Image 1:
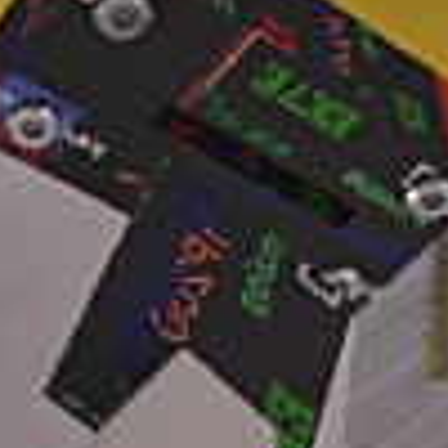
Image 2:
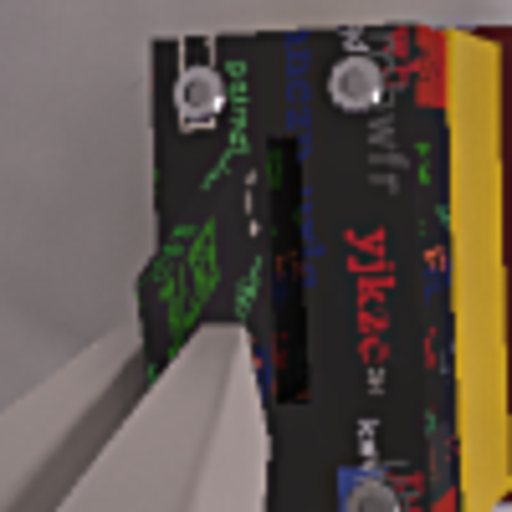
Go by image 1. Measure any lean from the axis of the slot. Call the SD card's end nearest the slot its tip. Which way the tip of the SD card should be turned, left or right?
It should be turned to the left.
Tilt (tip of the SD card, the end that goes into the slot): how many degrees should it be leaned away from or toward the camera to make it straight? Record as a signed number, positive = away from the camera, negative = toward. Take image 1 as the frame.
-5.5°
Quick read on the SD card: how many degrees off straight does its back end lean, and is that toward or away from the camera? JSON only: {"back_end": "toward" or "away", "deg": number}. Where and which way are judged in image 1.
{"back_end": "toward", "deg": 5.5}
